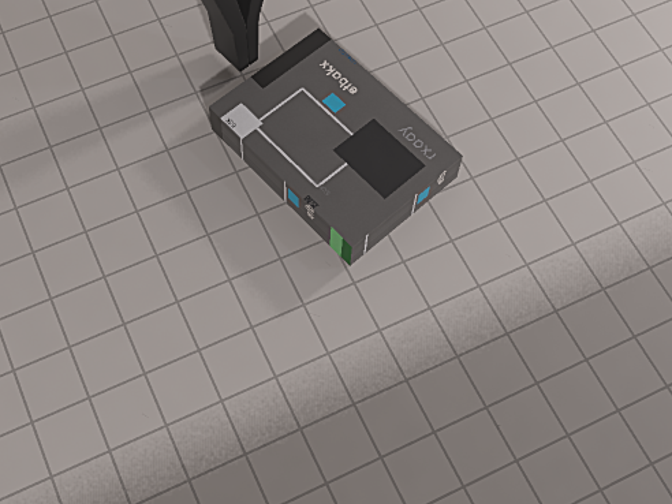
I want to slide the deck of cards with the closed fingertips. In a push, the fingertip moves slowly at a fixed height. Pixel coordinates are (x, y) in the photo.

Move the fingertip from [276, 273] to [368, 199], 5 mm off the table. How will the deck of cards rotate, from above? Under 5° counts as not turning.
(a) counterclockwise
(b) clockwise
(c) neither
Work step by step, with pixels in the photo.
In the photo, it goes mostly right.
The center of mass is at [333, 142].
The push's line passes below the center of mass.
Pushing right, below the center of mass, turns it counterclockwise.
Answer: a
